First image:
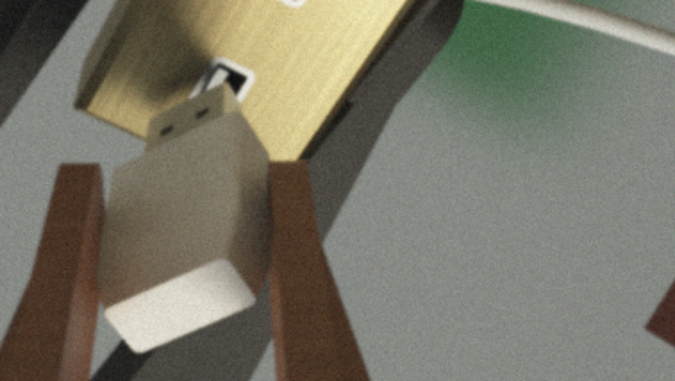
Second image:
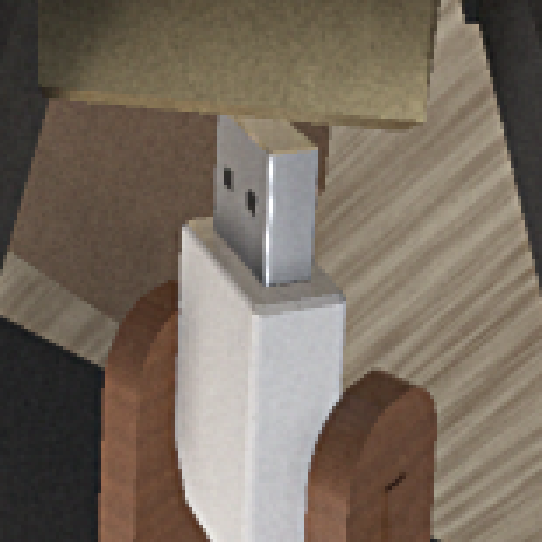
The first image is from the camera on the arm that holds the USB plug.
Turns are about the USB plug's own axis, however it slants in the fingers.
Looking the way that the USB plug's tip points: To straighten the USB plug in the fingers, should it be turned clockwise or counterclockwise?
clockwise
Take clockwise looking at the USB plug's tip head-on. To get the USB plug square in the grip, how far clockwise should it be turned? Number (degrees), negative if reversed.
-29
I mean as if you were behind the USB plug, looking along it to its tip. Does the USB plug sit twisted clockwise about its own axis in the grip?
no
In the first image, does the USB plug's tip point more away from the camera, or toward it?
away
